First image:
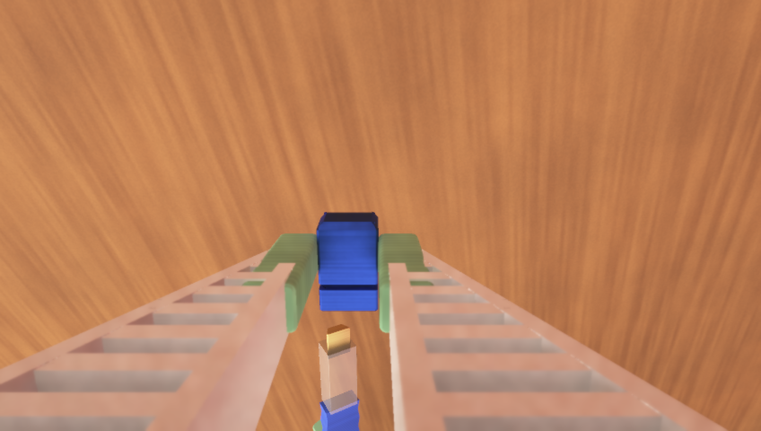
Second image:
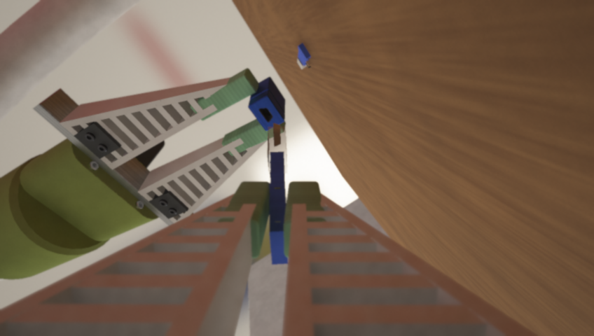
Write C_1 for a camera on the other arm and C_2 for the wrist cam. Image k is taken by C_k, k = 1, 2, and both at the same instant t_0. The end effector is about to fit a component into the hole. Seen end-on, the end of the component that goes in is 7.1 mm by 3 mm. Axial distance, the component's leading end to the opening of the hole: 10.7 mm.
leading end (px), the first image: (336, 328)
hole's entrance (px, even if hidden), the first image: (350, 301)
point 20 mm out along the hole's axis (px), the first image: (351, 363)
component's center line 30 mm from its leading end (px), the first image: (339, 410)
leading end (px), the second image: (277, 129)
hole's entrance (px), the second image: (266, 114)
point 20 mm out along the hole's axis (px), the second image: (263, 137)
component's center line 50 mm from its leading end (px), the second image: (278, 207)
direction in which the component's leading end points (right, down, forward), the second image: [-0.05, -0.57, 0.82]
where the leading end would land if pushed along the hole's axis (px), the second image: (277, 118)
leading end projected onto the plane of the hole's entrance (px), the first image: (335, 295)

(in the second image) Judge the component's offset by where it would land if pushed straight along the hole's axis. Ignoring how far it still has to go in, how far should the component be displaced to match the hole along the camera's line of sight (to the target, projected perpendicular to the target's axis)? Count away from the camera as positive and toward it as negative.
-1.4 mm

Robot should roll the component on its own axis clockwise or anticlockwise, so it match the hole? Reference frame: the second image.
anticlockwise

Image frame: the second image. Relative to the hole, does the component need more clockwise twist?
No.

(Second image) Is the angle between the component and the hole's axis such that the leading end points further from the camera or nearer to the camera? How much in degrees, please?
further, 2°

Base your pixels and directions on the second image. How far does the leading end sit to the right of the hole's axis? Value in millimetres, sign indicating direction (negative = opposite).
+5.2

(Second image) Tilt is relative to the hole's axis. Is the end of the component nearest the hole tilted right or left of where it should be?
left
